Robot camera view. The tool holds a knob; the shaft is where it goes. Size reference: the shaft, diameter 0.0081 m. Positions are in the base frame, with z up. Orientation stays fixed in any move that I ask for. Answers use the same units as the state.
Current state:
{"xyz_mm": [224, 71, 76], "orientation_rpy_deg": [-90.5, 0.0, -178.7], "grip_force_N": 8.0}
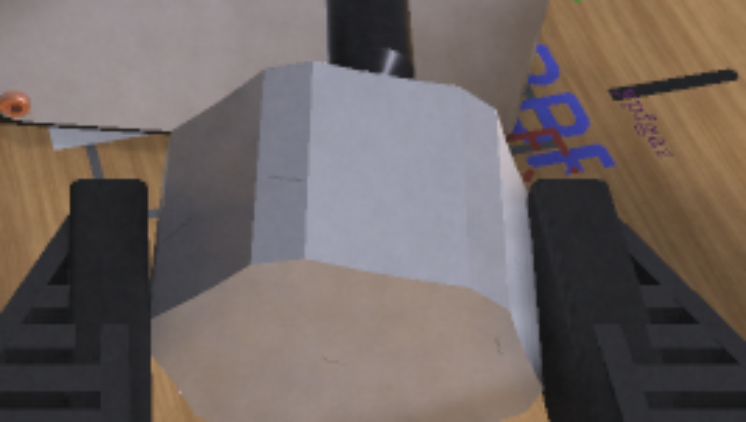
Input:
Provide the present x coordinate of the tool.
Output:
224
